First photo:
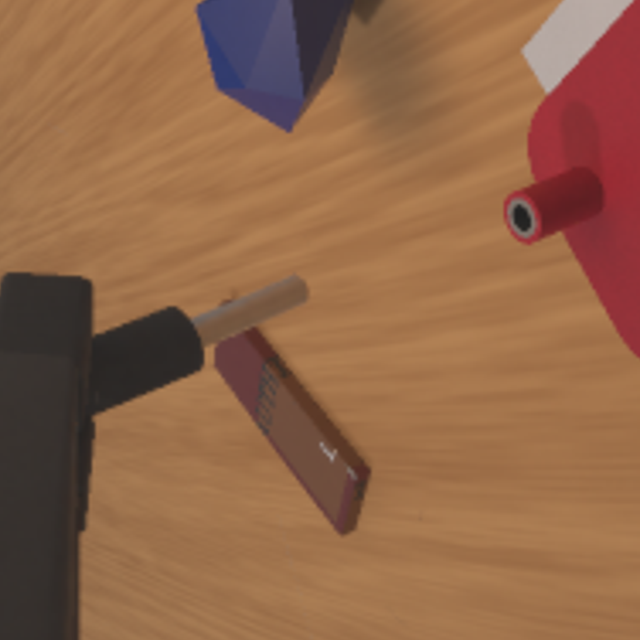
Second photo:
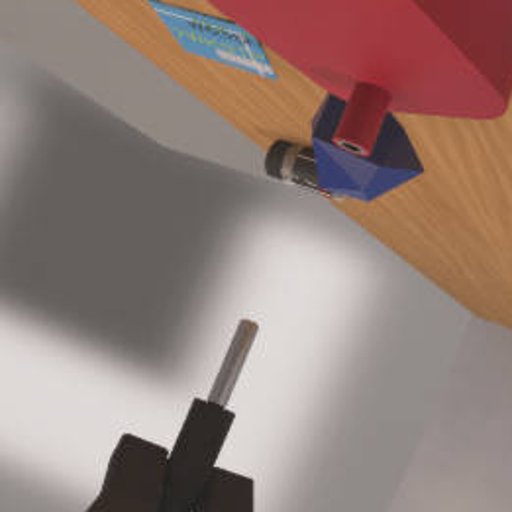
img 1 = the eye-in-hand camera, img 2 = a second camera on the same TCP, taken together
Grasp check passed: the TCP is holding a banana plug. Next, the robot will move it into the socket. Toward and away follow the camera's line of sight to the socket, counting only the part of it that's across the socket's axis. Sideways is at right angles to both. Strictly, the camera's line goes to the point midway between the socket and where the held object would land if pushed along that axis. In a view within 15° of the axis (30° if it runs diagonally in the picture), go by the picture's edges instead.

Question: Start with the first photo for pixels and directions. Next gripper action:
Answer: Swing the banana plug's rear end 5° toward the top of the picture and 6° to the far side, pivoting on its tip. Shift the banana plug 1.3 mm toward the bottom of the picture and 6.8 mm to the far side. Then push it straight in.
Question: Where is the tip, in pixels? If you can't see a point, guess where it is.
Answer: (302, 287)
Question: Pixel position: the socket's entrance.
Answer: (521, 218)
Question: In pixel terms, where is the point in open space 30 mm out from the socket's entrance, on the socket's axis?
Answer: (354, 280)
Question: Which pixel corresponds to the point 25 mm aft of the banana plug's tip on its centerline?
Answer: (132, 360)
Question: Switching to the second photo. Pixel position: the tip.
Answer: (250, 321)
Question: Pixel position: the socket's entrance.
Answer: (351, 147)
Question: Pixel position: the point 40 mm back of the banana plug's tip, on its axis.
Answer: (171, 506)
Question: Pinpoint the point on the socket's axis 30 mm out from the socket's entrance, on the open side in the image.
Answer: (295, 279)
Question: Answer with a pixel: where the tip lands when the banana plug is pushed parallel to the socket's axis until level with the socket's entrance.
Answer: (331, 132)
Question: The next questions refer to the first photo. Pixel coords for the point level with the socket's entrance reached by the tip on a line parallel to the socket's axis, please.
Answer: (545, 198)
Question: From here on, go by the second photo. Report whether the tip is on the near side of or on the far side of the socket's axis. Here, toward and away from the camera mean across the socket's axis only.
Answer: Near side
